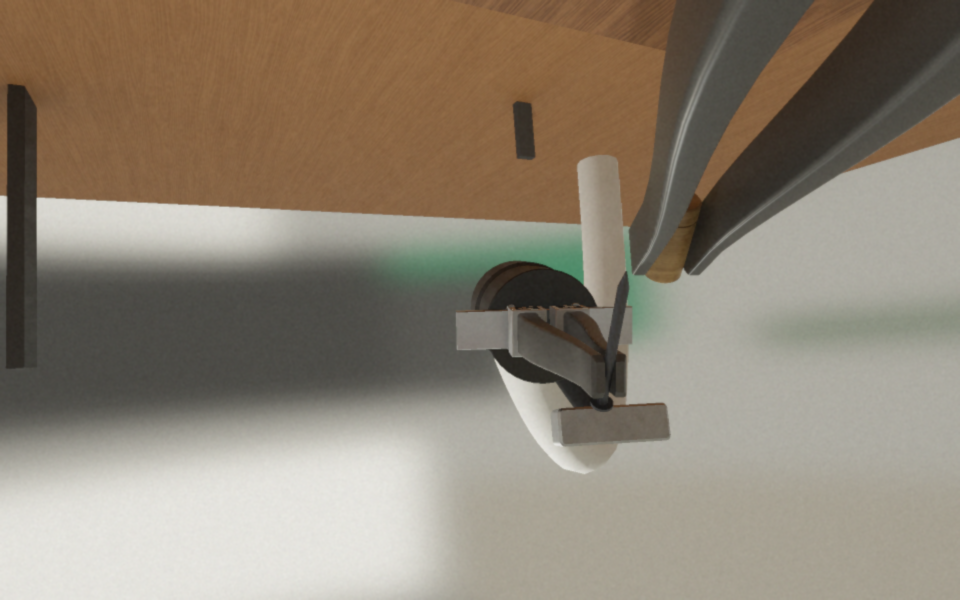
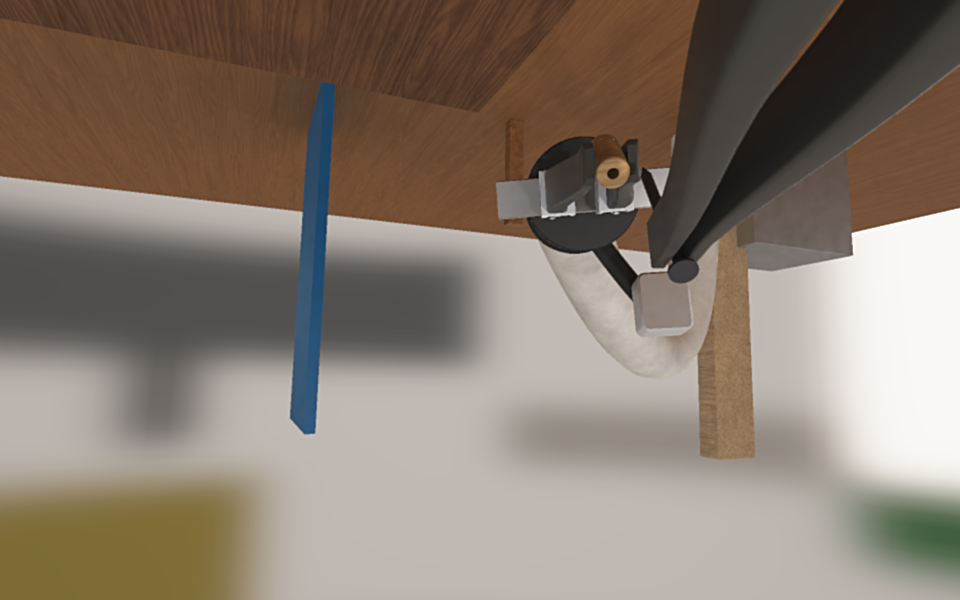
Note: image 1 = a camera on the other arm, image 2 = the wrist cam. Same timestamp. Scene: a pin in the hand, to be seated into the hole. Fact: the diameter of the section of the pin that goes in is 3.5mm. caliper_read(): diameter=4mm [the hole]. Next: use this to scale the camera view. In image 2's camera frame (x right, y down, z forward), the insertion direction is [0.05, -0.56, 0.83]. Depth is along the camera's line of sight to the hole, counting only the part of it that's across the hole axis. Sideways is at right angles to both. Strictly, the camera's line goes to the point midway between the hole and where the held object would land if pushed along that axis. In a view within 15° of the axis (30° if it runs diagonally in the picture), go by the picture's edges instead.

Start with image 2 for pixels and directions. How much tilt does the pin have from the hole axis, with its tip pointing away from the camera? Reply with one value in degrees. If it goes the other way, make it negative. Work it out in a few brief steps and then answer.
If it were straight, the pin would be seen about 24° from end-on
It's seen about 33° from end-on
Its tail end leans 33 - 24 = 9° away from the camera, so its tip points towards the camera
Answer: -9
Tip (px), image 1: (626, 271)
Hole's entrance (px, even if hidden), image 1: (661, 271)
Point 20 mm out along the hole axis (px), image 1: (647, 321)
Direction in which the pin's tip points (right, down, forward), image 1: [0.02, -0.82, -0.57]
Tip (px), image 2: (642, 167)
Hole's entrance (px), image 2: (613, 173)
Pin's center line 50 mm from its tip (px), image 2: (681, 267)
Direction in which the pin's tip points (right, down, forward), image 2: [0.01, -0.67, 0.74]
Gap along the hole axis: 1.5 mm
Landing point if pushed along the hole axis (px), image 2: (642, 166)
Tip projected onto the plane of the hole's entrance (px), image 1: (627, 267)
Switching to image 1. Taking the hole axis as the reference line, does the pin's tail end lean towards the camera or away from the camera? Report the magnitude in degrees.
Towards, 9 deg
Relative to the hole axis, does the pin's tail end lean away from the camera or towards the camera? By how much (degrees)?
Towards, 9 deg
